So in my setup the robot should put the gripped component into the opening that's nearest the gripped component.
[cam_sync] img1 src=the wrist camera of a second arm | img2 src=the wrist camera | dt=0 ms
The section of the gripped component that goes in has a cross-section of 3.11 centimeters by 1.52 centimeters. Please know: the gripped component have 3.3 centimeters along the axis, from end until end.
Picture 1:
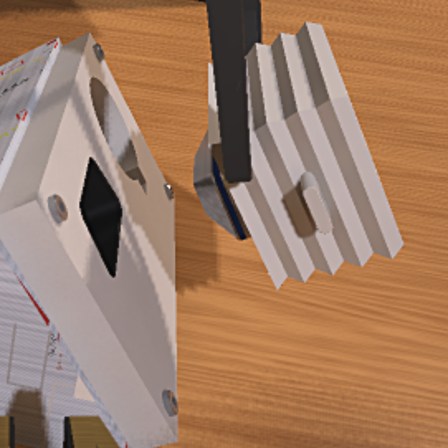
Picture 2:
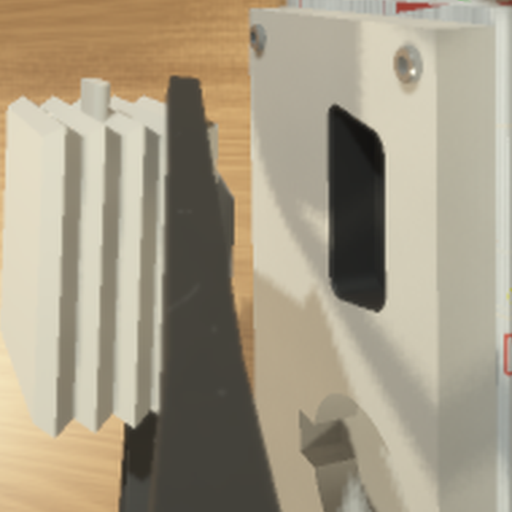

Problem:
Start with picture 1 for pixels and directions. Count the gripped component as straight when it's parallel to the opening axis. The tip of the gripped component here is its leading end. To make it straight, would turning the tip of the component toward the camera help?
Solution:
Yes

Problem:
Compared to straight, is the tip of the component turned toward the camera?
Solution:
No

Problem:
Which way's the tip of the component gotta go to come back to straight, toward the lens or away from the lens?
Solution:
Toward

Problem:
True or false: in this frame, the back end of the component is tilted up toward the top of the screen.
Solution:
False

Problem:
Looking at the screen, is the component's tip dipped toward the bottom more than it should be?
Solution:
No

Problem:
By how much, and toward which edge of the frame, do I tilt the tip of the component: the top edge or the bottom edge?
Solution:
2° toward the bottom edge

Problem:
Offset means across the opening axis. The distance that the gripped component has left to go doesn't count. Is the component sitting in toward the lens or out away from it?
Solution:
out

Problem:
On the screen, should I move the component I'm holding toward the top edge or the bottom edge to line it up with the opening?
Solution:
top

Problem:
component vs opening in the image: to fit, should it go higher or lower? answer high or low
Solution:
high

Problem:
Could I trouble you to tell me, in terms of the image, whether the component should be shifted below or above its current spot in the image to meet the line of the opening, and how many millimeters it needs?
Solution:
Above, 2.2 mm
